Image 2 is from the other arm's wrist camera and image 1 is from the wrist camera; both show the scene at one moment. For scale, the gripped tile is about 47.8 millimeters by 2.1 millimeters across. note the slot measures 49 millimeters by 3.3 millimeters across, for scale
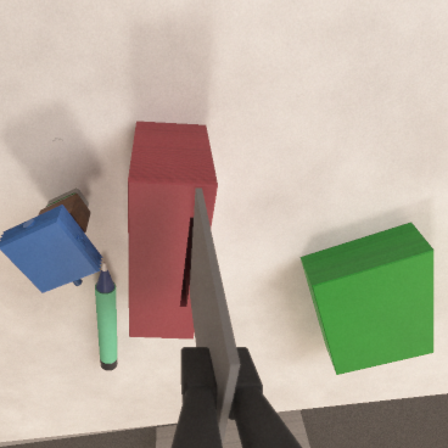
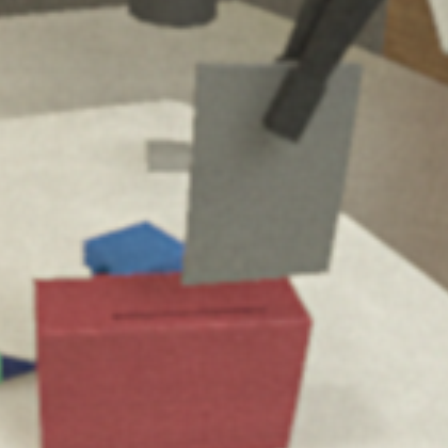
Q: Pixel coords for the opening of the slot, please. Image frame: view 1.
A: (188, 266)

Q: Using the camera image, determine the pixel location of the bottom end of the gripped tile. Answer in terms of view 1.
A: (194, 245)

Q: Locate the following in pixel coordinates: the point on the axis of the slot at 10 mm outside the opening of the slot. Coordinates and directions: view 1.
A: (189, 282)

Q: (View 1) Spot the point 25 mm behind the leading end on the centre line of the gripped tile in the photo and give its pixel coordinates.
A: (202, 294)

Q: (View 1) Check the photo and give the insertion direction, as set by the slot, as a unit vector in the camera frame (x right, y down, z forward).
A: [0.00, -0.67, 0.75]

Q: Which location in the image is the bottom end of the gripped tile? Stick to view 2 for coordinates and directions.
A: (257, 277)

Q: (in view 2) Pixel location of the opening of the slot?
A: (191, 312)

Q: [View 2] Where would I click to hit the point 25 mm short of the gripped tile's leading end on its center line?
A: (266, 206)

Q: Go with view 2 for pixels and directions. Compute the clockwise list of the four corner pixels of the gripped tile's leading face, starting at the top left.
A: (181, 281), (326, 270), (328, 274), (182, 285)

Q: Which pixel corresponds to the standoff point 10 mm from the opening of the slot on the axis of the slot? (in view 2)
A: (193, 285)

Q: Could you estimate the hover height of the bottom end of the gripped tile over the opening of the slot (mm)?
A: 11.8 mm

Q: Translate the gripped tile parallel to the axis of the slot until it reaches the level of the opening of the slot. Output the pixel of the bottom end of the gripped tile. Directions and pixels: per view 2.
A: (252, 309)

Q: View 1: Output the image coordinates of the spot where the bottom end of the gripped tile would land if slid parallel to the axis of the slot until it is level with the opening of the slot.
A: (193, 227)

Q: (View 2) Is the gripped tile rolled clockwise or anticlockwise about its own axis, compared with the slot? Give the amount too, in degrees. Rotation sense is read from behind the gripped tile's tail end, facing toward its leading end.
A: Anticlockwise, 3.2°

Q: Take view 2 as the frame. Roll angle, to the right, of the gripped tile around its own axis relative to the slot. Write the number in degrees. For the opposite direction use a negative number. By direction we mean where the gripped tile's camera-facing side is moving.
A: 3.2

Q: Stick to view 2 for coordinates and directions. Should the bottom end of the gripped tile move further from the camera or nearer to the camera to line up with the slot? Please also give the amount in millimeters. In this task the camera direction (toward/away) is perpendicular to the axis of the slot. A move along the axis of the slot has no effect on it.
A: Nearer, 5.5 mm

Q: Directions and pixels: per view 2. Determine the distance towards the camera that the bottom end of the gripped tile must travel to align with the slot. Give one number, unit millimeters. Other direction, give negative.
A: 5.5

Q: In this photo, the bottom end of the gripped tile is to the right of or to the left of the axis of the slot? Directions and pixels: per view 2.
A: Right

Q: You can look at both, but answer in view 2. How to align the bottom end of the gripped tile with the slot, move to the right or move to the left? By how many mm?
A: Left, 19.2 mm

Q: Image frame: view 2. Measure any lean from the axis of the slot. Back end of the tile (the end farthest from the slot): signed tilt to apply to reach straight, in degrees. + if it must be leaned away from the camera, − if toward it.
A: 2.5°

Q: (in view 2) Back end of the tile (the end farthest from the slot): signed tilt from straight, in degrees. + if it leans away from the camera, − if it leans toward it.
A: -2.5°

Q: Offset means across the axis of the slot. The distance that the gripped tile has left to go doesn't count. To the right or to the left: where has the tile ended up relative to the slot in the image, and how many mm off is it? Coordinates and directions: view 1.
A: To the right, 3.2 mm

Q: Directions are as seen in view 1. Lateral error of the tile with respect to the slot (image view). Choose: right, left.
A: Right
